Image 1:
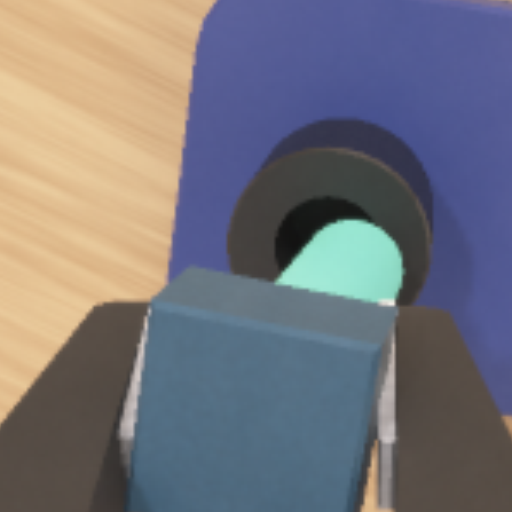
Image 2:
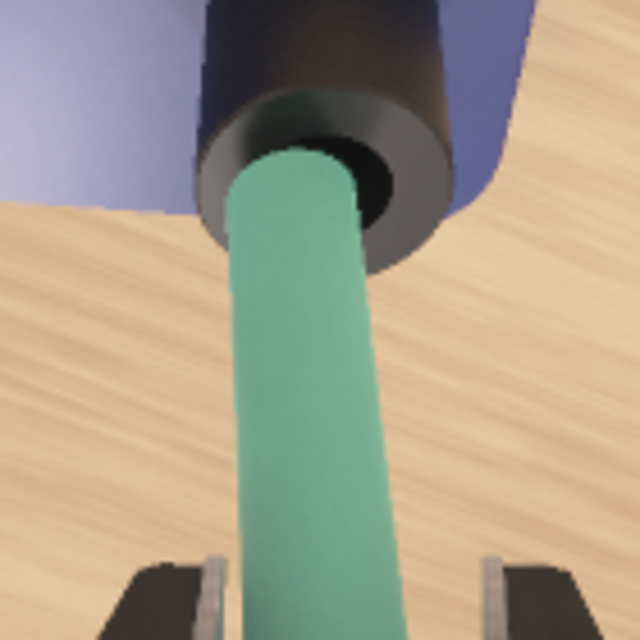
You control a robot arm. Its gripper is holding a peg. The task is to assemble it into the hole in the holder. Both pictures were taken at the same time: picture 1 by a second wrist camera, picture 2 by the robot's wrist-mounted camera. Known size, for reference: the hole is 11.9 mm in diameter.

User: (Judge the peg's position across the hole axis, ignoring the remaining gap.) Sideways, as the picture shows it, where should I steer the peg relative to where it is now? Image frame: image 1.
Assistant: Further left
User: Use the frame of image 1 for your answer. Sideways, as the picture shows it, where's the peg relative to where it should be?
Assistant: Too far right
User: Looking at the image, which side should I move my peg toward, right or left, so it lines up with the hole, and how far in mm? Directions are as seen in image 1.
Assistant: Left, 3.2 mm
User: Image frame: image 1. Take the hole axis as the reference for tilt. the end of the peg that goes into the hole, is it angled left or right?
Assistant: right
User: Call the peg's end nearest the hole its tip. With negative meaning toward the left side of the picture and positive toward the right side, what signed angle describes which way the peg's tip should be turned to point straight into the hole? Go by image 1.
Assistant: -4.7°
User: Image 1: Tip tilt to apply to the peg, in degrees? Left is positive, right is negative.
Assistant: +4.7°
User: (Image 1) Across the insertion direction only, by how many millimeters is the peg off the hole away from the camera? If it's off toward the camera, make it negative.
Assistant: +0.7 mm
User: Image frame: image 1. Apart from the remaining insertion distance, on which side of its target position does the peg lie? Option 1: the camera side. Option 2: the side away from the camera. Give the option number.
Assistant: 2
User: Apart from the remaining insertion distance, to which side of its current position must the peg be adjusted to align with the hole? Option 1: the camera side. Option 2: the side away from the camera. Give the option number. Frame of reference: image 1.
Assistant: 1
